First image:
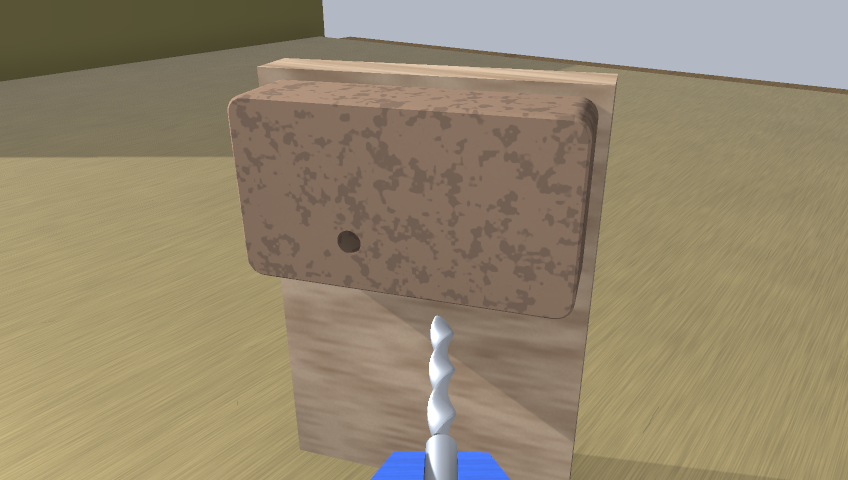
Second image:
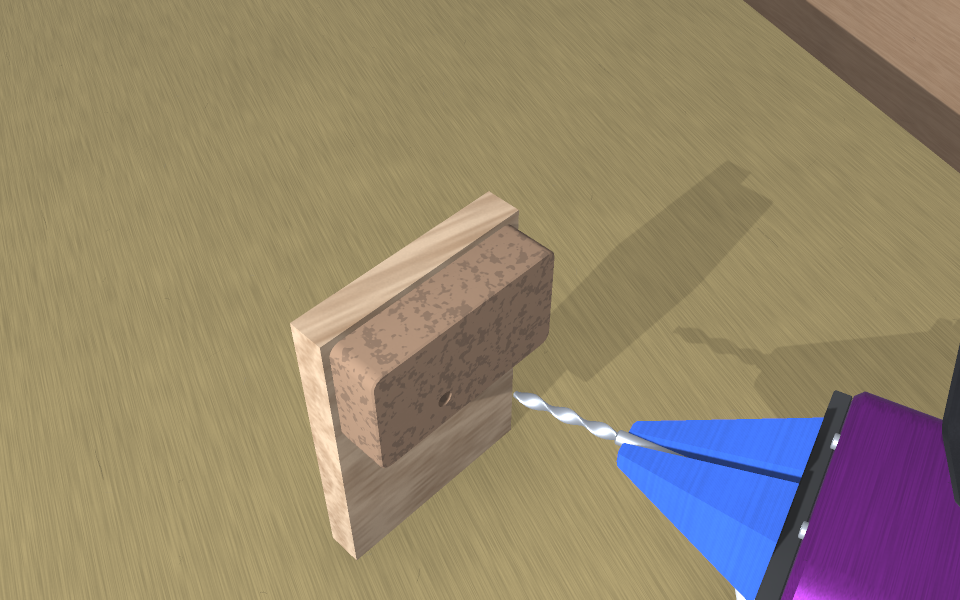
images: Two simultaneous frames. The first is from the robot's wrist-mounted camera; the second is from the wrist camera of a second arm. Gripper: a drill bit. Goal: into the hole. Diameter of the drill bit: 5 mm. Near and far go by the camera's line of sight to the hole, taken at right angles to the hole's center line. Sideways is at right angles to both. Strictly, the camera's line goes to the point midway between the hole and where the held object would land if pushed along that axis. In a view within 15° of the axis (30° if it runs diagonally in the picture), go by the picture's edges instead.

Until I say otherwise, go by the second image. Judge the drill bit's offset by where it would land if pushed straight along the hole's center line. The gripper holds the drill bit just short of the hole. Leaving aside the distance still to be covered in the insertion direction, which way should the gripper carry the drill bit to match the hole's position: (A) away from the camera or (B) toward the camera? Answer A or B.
B
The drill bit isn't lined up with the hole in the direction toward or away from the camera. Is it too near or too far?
Too far
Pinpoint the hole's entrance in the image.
[444, 399]
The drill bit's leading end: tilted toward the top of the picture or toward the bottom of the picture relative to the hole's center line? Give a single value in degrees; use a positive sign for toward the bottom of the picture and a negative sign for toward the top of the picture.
13.9
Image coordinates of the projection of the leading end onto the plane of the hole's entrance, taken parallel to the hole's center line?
[497, 380]
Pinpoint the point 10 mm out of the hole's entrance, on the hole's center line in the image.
[467, 417]
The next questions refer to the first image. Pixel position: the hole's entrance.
[348, 242]
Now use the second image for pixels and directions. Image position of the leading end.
[515, 394]
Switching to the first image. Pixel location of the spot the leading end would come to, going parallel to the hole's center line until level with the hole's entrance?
[452, 305]
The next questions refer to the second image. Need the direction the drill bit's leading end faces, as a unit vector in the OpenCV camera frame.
[-0.88, -0.34, 0.34]
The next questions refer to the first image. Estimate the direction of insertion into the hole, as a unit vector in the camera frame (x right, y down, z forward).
[0.30, -0.40, 0.87]
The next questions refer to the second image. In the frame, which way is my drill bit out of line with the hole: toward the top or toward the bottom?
top
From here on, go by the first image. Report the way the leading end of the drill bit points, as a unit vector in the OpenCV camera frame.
[0.03, -0.41, 0.91]
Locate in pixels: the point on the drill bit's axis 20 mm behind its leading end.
[441, 382]
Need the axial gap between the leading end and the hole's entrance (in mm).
8.2
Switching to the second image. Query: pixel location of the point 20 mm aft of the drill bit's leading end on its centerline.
[570, 417]
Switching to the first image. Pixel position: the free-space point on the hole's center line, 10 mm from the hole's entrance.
[329, 261]
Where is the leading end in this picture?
[442, 324]
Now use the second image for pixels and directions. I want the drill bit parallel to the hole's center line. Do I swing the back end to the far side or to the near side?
Near side
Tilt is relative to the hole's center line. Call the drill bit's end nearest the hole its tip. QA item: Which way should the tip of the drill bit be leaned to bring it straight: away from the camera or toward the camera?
The tip should be leaned 7.6° away from the camera.
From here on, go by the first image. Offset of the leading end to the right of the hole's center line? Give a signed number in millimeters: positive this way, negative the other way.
27.0
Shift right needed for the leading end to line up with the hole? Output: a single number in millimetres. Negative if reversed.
-27.0
